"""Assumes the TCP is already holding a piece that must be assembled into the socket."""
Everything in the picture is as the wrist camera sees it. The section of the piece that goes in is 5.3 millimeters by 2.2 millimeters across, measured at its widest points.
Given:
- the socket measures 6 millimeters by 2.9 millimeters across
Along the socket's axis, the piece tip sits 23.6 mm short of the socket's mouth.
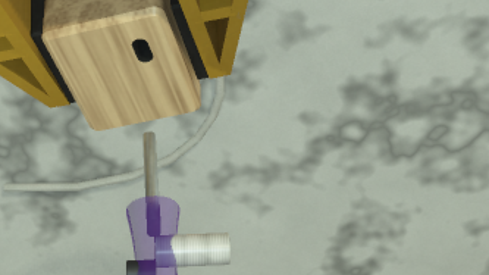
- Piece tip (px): (149, 140)
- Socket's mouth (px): (142, 50)
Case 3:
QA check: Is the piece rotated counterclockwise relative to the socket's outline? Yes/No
No
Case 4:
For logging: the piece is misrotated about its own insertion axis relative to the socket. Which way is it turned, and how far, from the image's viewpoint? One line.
clockwise 17 degrees
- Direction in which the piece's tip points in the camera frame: [-0.05, -0.82, 0.57]
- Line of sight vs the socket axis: 45 deg
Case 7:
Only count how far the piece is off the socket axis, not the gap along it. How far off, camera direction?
2.2 mm too close to the camera.
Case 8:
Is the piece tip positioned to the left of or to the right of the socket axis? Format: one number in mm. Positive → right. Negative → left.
1.2
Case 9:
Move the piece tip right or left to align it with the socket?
Left
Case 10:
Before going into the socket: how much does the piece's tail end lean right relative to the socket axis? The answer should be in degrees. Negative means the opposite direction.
2
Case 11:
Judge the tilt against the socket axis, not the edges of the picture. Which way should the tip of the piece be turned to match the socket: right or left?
Right
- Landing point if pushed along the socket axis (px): (148, 42)
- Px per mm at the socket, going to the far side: 3.9
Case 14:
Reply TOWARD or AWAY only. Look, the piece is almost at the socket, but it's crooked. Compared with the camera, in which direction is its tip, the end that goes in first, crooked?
TOWARD
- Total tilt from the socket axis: 3 deg
